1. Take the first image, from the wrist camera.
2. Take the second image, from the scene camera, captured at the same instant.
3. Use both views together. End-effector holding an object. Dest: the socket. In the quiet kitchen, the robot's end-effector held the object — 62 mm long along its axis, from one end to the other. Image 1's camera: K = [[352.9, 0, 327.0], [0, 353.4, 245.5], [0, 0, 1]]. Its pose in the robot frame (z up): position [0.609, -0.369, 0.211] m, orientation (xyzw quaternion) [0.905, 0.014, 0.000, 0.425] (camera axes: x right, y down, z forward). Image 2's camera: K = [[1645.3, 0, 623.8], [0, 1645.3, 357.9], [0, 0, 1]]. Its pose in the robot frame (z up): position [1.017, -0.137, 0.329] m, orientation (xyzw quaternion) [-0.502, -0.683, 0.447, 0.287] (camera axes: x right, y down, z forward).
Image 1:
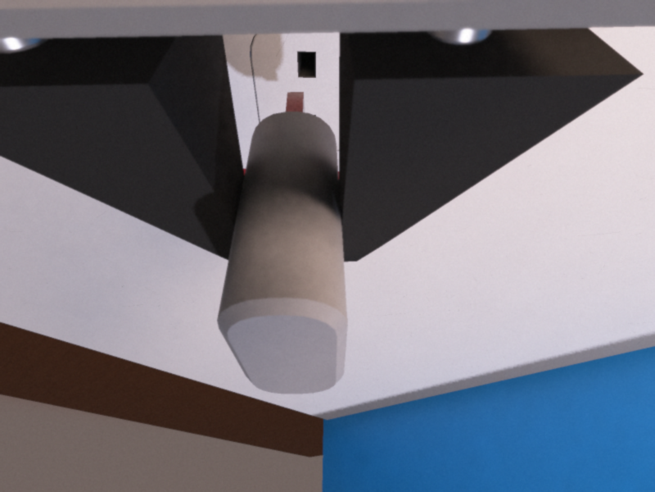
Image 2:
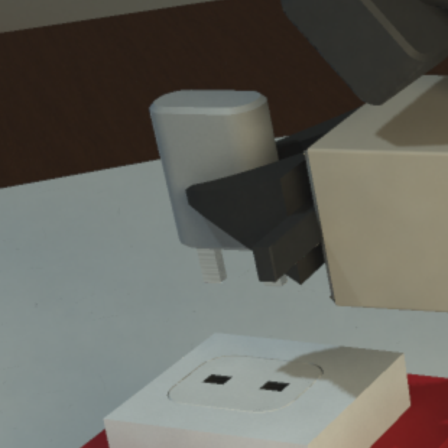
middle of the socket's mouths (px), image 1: [307, 96]
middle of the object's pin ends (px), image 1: [299, 140]
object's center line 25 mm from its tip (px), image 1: [296, 205]
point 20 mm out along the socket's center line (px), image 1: [304, 128]
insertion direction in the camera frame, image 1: [0.01, -0.77, 0.64]
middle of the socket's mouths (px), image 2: [245, 382]
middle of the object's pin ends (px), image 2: [245, 282]
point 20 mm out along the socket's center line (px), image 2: [236, 328]
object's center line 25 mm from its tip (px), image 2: [230, 210]
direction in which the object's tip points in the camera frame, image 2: [0.09, 0.88, 0.46]
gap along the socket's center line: 36.7 mm
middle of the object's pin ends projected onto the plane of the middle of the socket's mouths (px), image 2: [263, 384]
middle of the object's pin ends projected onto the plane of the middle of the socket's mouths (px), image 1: [306, 78]

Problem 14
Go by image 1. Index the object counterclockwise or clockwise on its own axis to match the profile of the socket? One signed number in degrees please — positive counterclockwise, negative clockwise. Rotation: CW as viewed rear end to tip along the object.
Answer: -2

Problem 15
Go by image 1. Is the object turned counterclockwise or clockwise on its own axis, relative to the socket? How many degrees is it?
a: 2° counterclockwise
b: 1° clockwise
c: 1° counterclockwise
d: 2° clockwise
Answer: a

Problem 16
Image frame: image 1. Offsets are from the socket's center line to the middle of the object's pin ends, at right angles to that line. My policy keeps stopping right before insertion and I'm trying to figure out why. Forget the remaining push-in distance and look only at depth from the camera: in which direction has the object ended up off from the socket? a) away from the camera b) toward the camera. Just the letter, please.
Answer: b

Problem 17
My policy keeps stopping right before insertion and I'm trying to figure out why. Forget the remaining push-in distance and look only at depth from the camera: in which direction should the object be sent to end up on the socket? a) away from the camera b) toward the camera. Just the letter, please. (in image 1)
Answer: a

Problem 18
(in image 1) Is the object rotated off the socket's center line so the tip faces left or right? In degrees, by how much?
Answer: 2° left
